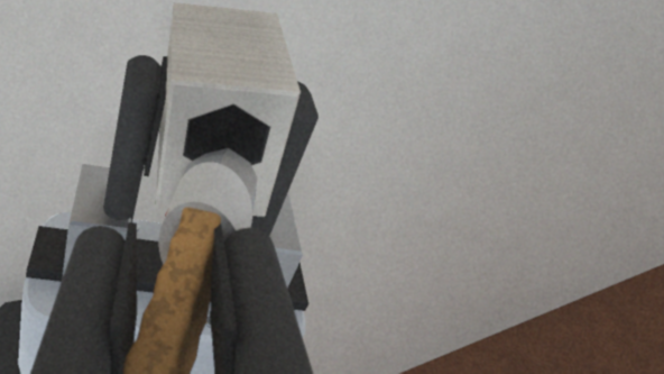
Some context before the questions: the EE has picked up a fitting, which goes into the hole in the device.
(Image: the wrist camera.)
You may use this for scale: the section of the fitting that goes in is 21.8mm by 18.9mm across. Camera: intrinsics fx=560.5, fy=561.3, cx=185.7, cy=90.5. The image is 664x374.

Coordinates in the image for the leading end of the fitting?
(226, 167)

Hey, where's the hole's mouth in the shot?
(225, 141)

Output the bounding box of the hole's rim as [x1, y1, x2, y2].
[186, 108, 266, 172]

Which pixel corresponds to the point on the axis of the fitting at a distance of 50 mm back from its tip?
(176, 324)

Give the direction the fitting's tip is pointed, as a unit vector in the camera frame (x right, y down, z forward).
[0.27, -0.55, 0.79]

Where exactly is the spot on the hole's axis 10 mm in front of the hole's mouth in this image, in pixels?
(228, 165)

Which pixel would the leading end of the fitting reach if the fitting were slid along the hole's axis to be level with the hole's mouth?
(225, 150)

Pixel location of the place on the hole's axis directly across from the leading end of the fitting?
(227, 159)

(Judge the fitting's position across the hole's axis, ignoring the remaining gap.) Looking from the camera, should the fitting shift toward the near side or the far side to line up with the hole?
Near side

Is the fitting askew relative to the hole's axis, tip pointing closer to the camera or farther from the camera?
Farther

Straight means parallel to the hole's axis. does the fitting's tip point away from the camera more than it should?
yes

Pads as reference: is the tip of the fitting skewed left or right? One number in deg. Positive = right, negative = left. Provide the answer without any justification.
16

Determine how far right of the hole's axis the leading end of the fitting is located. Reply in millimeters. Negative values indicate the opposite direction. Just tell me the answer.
0

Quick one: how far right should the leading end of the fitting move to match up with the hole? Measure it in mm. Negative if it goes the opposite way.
0

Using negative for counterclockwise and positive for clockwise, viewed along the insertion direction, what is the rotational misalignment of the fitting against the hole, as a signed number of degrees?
-5°

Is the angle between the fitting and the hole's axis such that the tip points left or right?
Right

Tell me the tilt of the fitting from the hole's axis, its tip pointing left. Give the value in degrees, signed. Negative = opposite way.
-16
